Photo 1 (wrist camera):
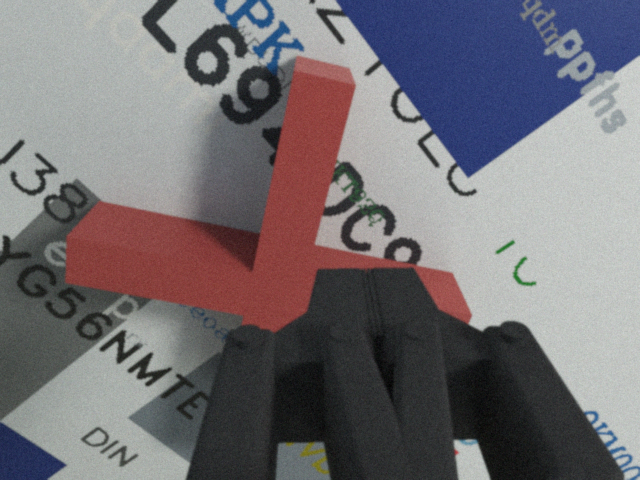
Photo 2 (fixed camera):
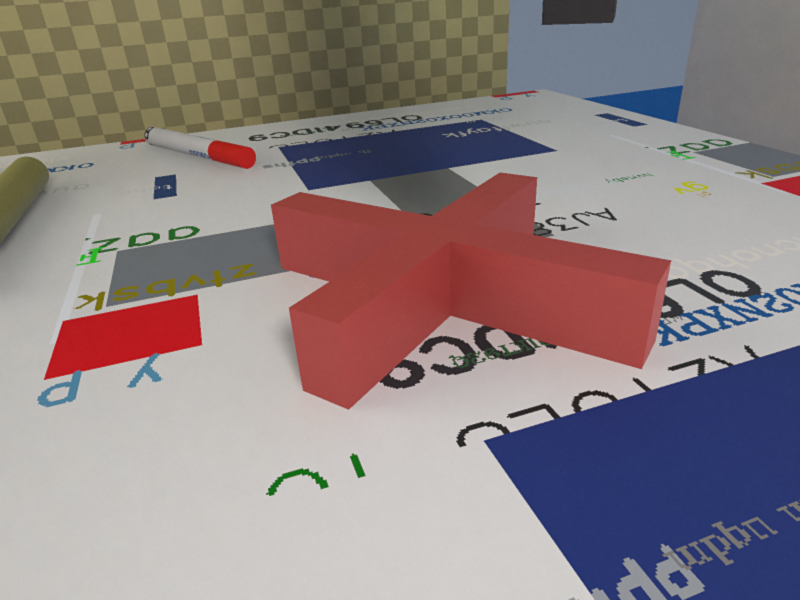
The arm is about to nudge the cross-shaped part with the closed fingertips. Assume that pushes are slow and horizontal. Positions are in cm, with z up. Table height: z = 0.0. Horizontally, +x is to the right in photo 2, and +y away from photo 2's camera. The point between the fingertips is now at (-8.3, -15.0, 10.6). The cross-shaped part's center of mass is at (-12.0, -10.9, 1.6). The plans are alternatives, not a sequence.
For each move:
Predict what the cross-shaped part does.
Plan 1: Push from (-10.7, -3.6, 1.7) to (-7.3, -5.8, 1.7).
It slides, and turns clockwise by about 20° (seen from above).
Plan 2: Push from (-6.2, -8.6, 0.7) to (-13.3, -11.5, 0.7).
It slides along with almost no turn.
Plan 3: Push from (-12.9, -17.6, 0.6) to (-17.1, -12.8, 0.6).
It slides, and turns clockwise by about 40° (seen from above).
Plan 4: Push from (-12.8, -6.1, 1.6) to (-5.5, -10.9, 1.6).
It slides, and turns clockwise by about 45° (seen from above).
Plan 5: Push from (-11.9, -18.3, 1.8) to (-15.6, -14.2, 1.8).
It slides, and turns clockwise by about 20° (seen from above).
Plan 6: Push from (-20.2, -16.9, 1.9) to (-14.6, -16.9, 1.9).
It slides, and turns counterclockwise by about 15° (seen from above).
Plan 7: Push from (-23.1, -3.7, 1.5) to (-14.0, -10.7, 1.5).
It slides, and turns counterclockwise by about 10° (seen from above).
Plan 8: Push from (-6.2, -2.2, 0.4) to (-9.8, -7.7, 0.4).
It slides along with almost no turn.
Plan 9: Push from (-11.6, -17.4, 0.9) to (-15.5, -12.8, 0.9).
It slides, and turns clockwise by about 30° (seen from above).
